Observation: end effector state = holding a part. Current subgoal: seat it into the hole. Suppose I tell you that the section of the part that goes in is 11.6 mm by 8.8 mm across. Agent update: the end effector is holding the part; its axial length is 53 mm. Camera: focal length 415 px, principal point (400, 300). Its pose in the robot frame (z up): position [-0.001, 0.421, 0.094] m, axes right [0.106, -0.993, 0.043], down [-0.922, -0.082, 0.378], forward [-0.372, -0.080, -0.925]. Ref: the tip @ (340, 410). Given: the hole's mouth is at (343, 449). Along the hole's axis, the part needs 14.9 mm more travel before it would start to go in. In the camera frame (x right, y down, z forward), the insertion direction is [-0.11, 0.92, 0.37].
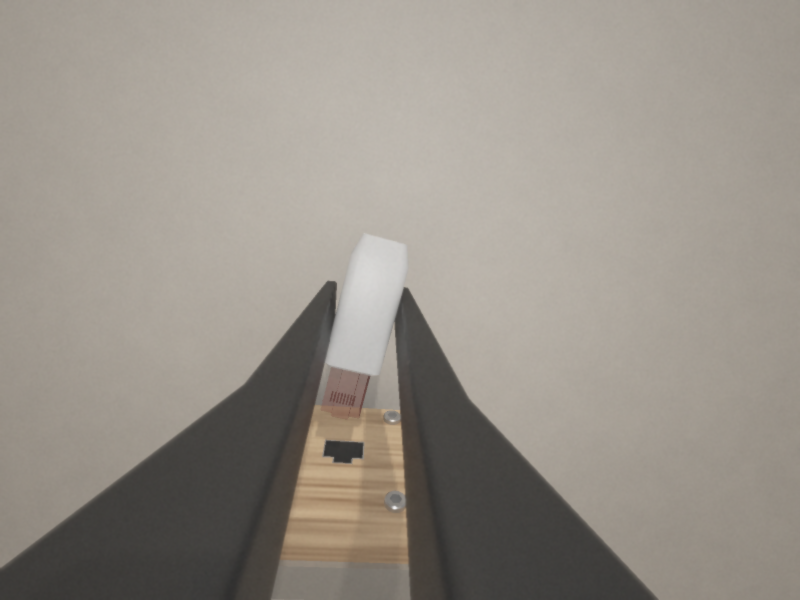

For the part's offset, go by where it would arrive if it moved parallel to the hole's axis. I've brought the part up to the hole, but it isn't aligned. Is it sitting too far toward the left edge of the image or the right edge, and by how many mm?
The left edge, 1.9 mm

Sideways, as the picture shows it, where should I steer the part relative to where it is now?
Further right

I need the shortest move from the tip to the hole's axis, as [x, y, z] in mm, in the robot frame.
[0.0, -1.9, 0.0]

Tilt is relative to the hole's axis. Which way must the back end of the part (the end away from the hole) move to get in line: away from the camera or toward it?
Toward it

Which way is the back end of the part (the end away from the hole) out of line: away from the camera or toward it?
Away from the camera

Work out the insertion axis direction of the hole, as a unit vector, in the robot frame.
[-1.00, 0.00, 0.00]

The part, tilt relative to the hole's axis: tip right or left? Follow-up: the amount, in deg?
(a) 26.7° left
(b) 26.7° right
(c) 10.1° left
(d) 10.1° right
c

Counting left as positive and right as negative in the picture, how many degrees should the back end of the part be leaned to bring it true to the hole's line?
10.1°

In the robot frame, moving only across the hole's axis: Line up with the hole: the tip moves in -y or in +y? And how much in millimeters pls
1.9 mm -y

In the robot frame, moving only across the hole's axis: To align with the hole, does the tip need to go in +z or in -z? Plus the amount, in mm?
0.0 mm

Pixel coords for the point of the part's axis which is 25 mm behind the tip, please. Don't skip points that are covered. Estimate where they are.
(360, 331)

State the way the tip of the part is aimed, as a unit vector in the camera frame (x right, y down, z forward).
[-0.26, 0.95, 0.15]

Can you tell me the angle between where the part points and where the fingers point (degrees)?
101.9

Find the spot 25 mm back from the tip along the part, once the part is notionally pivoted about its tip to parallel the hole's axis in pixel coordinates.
(345, 336)

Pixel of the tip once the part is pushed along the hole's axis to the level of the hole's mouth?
(337, 449)
